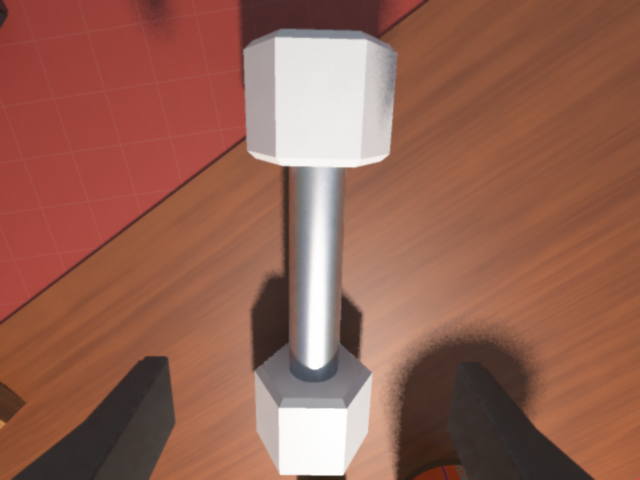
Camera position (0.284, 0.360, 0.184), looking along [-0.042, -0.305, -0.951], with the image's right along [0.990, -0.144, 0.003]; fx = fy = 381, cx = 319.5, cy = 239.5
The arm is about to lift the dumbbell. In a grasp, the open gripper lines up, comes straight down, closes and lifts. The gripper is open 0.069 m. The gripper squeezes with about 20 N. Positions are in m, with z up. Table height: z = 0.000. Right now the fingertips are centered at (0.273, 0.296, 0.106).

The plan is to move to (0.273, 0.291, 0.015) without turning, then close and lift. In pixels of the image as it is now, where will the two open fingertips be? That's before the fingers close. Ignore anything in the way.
(245, 267) and (389, 270)

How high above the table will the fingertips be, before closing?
0.015 m

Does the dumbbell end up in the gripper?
Yes

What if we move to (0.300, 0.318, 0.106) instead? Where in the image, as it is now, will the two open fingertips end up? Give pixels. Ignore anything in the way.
(264, 296) and (567, 303)

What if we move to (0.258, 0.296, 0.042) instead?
(194, 287) and (363, 291)
